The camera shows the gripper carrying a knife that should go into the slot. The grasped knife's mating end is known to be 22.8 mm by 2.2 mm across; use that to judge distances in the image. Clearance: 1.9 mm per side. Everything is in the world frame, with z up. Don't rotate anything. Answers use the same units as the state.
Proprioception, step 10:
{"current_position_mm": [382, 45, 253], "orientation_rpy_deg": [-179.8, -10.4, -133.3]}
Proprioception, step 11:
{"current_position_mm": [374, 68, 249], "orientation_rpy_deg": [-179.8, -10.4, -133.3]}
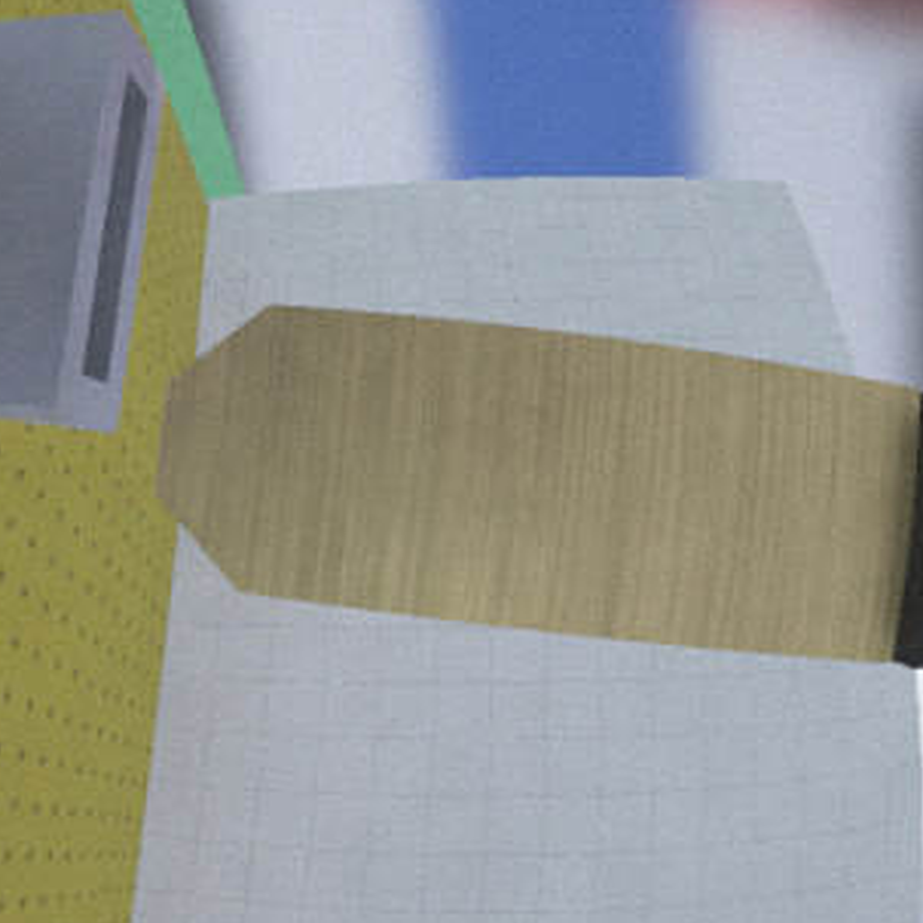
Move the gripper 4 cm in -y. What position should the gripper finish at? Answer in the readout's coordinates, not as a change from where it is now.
[374, 28, 249]
